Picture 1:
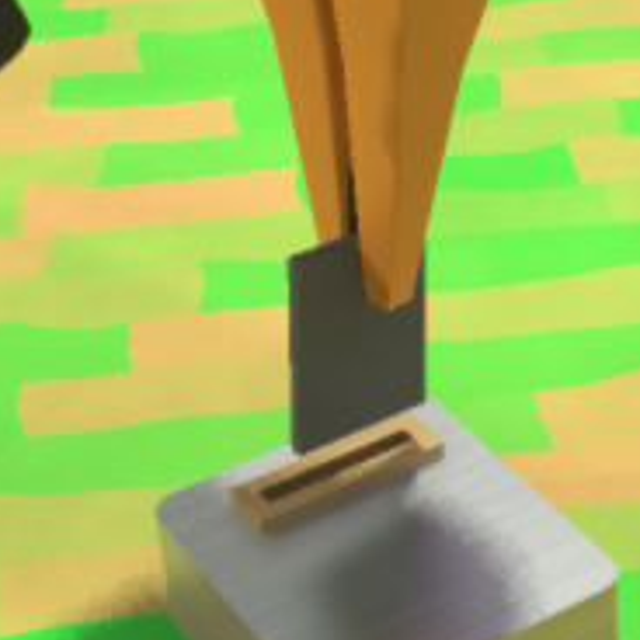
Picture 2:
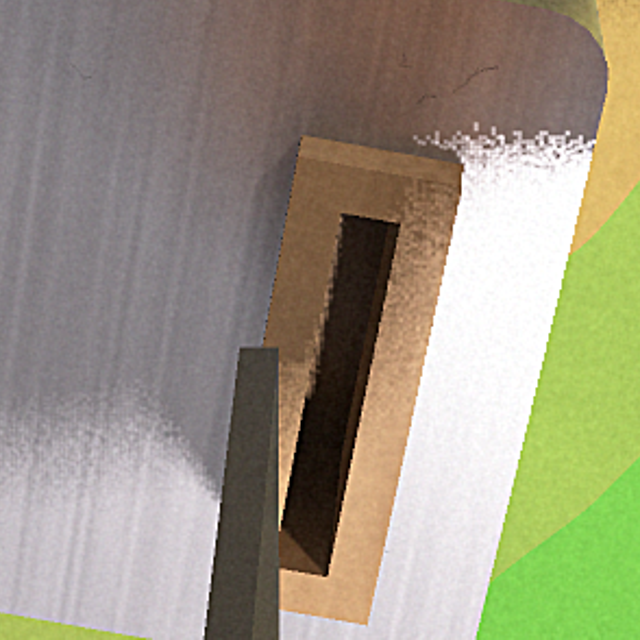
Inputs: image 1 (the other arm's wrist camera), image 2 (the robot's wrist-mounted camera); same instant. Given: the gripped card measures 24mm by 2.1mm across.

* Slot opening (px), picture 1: (338, 465)
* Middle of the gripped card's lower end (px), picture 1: (360, 427)
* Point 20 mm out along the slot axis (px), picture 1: (328, 356)
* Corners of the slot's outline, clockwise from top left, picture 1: (258, 491), (403, 428), (415, 439), (269, 503)
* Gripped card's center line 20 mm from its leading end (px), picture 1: (359, 308)
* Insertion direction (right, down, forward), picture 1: [0.02, 0.88, 0.48]
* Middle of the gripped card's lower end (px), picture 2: (260, 513)
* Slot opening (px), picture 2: (334, 401)
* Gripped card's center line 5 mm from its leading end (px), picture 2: (254, 583)
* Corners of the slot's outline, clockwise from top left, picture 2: (341, 212), (400, 223), (327, 577), (272, 567)
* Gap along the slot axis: 7.8 mm
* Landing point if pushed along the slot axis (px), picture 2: (275, 428)
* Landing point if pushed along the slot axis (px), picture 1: (363, 469)
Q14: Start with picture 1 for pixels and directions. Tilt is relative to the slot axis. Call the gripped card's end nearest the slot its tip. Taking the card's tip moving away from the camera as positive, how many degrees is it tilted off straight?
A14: -6°
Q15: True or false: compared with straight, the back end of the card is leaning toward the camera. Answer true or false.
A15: false
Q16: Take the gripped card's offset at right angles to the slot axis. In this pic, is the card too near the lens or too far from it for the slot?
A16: Too near
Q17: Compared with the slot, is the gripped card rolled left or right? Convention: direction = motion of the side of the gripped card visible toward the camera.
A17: Right
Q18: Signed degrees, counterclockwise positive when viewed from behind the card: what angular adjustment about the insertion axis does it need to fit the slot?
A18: -9
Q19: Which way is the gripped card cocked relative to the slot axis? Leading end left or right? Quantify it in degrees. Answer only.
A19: Left, 4 degrees
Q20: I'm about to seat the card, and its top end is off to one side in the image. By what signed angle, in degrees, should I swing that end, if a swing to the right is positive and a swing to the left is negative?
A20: -4°
